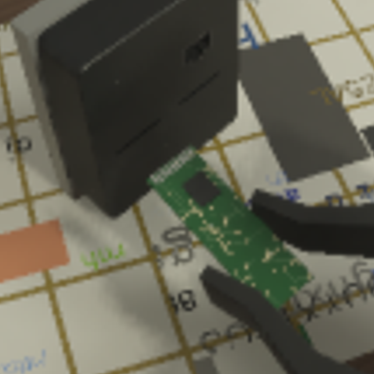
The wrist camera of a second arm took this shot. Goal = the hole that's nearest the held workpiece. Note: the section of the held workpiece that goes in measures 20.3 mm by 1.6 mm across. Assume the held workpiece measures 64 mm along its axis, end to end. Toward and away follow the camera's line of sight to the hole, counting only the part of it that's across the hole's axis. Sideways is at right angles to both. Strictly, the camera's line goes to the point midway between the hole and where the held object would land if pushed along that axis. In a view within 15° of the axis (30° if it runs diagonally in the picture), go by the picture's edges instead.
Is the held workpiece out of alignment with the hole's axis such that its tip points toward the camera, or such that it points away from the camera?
toward
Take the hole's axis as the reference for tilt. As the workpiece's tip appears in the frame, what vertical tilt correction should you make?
Tip tilted down
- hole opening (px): [137, 137]
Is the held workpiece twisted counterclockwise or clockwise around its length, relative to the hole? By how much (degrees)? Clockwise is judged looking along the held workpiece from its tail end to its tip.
Unclear from this view: probably between 13° clockwise and 16° counterclockwise. A closer look or another angle would help.
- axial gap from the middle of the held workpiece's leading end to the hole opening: 16 mm
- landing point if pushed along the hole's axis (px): [137, 137]
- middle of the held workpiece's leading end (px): [168, 163]
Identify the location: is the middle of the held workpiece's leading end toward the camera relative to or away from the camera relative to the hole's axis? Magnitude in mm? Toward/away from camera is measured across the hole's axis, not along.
Unclear from this view: somewhere between 4 mm toward and 7 mm away. I'd look again from closer, or from another side.
